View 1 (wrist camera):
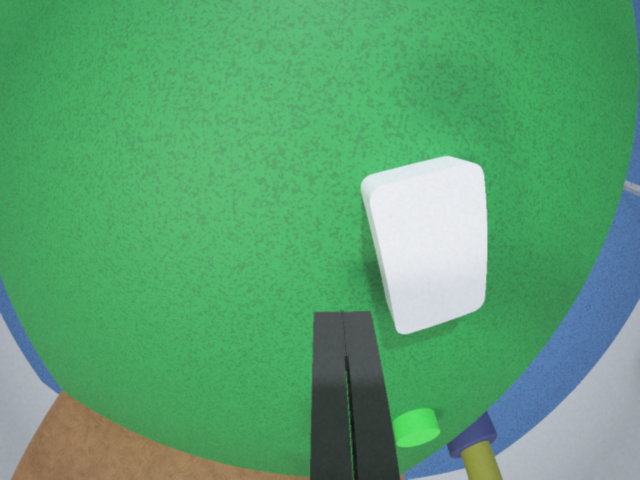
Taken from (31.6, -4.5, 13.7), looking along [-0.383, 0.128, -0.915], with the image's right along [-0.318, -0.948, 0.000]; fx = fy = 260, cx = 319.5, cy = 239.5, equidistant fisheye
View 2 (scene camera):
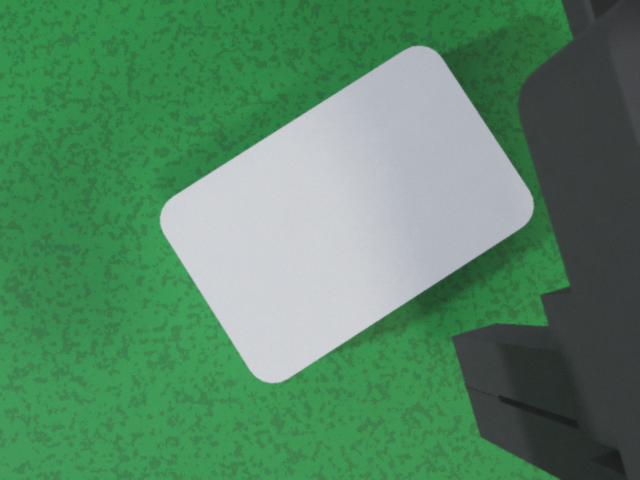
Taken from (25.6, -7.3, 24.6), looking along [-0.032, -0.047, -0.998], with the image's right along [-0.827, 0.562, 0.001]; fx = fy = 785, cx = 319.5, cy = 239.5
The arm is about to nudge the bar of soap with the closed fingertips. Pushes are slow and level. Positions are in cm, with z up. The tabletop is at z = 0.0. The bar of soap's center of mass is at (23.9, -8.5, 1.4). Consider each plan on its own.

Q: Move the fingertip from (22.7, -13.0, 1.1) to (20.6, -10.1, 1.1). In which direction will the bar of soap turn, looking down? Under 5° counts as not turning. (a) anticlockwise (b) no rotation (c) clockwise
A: c

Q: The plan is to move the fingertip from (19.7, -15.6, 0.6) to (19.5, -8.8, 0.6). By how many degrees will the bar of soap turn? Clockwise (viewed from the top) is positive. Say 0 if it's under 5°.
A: 30

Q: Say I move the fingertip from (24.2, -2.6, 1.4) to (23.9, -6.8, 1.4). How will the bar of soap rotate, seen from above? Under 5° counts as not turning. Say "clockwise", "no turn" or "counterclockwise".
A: no turn

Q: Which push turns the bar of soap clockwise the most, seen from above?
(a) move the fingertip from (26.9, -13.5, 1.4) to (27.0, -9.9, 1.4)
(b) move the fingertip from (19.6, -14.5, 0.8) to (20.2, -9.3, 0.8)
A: (b)

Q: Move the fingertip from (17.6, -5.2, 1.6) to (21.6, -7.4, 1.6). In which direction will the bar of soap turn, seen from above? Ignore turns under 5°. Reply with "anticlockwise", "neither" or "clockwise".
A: neither

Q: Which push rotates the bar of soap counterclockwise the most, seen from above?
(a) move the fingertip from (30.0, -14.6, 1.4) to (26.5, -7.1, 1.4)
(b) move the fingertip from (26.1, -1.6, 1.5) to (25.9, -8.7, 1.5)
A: (a)
